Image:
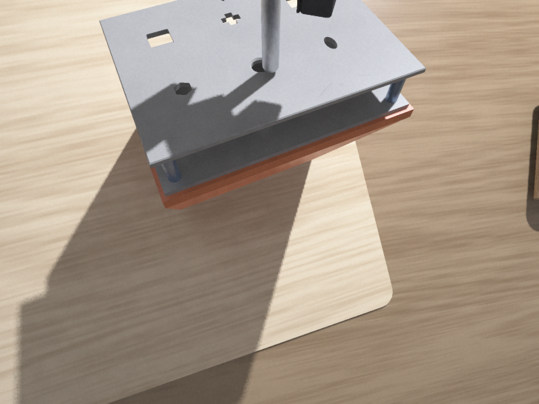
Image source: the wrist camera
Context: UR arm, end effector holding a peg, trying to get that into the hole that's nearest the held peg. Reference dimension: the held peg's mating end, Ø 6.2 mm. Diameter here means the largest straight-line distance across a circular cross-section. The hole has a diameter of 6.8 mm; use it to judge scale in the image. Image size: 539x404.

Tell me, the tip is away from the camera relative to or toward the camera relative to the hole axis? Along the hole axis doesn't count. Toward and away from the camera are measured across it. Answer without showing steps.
Toward
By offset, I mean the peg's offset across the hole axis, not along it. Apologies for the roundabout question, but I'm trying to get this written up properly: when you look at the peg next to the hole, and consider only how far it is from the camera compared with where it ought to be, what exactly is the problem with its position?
It's too close to the camera
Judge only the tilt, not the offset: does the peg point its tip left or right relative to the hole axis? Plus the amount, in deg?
0°
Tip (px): (270, 70)
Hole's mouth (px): (260, 64)
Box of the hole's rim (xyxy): [251, 58, 269, 70]
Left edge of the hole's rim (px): (251, 64)
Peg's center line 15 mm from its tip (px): (270, 34)
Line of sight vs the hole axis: 50°
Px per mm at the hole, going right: 2.7
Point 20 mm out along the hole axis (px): (258, 14)
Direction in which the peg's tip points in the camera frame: [0.00, 0.49, 0.87]
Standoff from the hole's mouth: 0.2 mm
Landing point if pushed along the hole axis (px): (270, 71)
